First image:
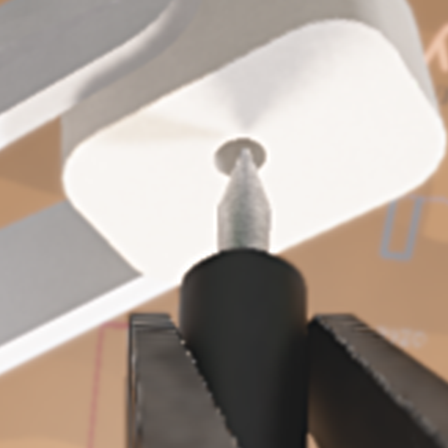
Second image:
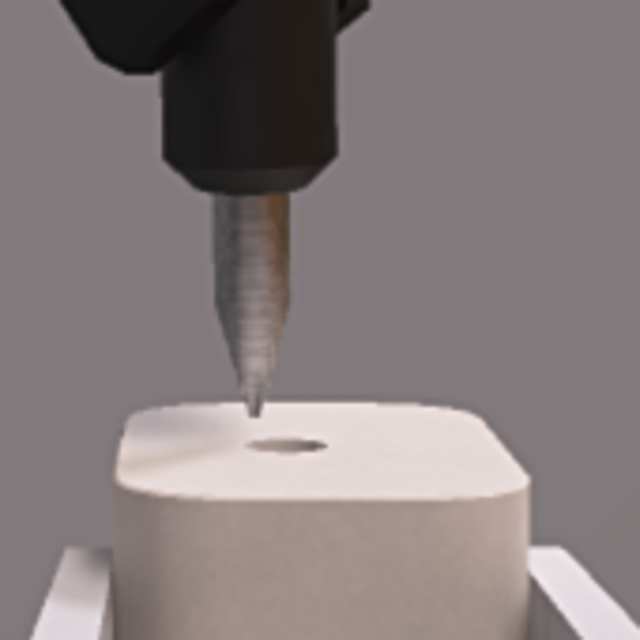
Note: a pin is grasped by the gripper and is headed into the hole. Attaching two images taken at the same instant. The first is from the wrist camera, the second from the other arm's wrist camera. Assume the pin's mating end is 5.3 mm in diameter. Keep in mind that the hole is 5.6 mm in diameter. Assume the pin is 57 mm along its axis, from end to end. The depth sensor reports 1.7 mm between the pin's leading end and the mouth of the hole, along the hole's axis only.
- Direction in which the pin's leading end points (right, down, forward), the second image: [0.02, 1.00, 0.10]
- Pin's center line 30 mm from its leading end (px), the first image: [240, 395]
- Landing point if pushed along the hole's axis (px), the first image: [243, 138]
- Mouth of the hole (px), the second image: [286, 445]
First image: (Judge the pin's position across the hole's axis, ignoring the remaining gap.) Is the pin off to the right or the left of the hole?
It's off to the right.
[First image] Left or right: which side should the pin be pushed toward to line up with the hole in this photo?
left
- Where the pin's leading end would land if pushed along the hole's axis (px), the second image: [254, 441]
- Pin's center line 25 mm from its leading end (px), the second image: [248, 54]
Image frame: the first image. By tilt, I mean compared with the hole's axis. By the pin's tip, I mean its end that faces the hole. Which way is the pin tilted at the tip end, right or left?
Right
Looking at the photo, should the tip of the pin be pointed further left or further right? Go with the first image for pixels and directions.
It should be pointed further left.
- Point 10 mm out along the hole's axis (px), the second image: [285, 298]
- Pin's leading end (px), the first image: [245, 150]
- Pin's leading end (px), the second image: [254, 416]
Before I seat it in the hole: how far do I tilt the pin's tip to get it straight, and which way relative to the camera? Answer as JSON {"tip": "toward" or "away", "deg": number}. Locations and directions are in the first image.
{"tip": "away", "deg": 2}
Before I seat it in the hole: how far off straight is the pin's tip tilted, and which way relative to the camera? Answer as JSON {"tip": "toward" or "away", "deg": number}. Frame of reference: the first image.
{"tip": "toward", "deg": 2}
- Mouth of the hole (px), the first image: [239, 158]
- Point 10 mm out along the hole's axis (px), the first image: [249, 228]
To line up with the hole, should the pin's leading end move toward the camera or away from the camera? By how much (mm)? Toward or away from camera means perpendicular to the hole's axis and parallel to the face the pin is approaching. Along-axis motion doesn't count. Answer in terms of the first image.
Away, 2.5 mm
